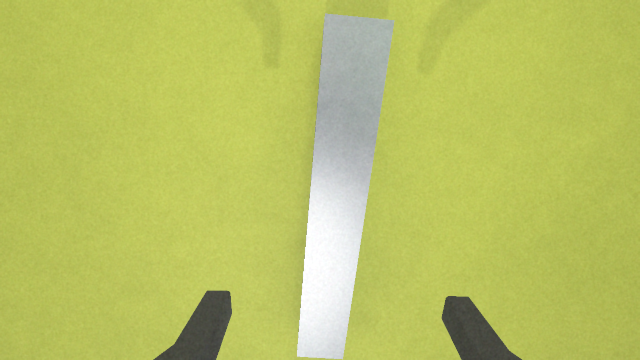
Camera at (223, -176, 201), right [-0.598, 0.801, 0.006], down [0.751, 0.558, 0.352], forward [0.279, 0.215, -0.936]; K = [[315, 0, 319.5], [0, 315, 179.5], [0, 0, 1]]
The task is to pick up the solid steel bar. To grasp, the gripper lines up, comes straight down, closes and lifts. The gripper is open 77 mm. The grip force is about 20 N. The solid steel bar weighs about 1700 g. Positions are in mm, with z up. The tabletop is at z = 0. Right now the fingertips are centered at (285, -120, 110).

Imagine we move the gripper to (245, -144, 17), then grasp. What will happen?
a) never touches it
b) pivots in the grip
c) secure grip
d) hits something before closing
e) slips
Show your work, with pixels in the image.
Open fingertips: (271, 126) and (403, 130)
Their height above the table: 17 mm
Way in: clear.
The fingers overlap it by 11 mm from their tips.
Width at the pads: 34 mm
Once gripped, the pads press on it head-on.
Weight: about 1700 g
Center of mass: (334, 212), 56 mm horizontally from the middle of where it's gripped
That's more twist than the pads can resist.
Answer: b

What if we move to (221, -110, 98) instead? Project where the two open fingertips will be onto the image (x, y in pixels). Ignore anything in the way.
(361, 173) and (581, 180)

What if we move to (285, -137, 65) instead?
(225, 220) and (384, 225)

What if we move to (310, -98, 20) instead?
(275, 247) and (390, 250)

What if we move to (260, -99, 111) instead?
(320, 288) and (539, 294)

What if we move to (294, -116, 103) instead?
(233, 311) and (428, 316)

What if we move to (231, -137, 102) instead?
(279, 155) and (515, 163)
